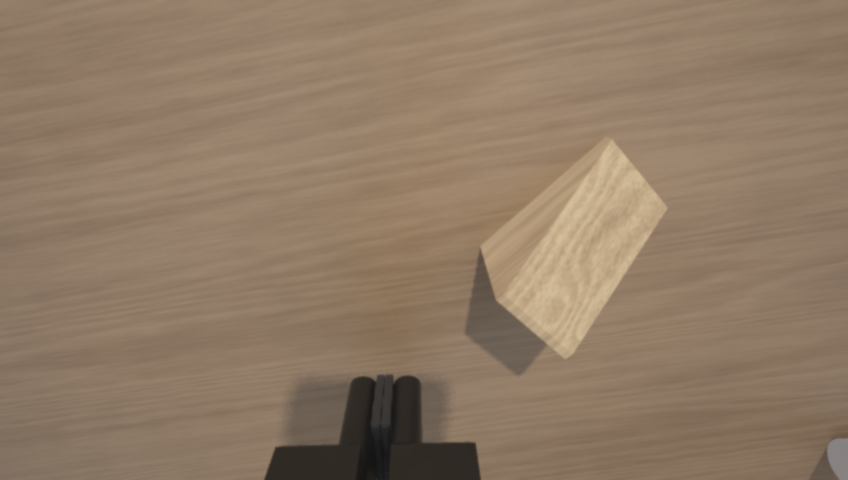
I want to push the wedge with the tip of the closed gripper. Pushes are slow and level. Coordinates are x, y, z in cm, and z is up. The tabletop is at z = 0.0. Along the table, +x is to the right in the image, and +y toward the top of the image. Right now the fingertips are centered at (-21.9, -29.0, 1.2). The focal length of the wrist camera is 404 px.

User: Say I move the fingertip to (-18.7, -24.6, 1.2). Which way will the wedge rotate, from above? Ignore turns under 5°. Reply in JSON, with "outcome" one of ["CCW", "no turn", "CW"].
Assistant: {"outcome": "CW"}

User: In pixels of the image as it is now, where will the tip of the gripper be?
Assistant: (524, 259)

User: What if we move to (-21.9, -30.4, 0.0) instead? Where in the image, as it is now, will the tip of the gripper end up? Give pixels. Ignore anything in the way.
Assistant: (391, 401)

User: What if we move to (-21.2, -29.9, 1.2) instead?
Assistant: (413, 424)
